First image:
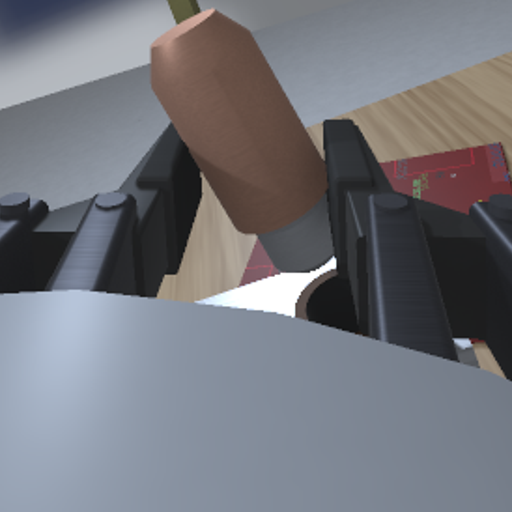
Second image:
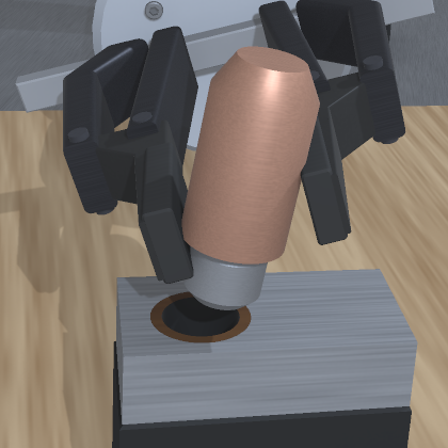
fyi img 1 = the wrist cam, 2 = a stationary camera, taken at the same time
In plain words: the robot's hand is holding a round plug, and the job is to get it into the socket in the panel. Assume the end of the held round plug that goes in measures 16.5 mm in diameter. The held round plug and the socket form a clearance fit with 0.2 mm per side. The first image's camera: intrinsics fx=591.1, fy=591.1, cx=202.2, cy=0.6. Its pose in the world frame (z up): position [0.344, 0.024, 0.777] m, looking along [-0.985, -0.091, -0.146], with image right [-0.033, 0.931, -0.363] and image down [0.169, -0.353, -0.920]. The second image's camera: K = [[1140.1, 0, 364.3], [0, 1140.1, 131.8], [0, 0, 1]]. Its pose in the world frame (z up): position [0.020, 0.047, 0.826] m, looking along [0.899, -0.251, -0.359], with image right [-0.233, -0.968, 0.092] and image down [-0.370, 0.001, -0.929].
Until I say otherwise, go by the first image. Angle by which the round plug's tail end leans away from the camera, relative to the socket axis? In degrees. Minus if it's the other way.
1

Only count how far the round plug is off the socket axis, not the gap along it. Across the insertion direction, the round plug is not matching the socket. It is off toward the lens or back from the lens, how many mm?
Back from the lens, 6.1 mm.

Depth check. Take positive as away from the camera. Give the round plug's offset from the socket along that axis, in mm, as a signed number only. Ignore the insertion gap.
+6.1

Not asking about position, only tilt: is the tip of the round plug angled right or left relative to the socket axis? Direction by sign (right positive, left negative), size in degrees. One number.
8

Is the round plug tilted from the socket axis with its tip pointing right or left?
Right
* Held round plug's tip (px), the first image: (313, 252)
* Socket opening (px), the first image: (347, 301)
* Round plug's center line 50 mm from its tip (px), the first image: (192, 44)
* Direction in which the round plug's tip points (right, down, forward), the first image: [0.50, 0.86, 0.12]
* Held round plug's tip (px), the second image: (219, 295)
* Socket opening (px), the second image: (200, 316)
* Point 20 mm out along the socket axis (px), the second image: (204, 234)
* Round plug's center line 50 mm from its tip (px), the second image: (268, 77)
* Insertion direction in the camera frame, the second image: [-0.09, 0.93, 0.36]
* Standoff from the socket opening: 8.3 mm
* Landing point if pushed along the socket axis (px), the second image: (218, 329)
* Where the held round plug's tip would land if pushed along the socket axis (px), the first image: (327, 286)
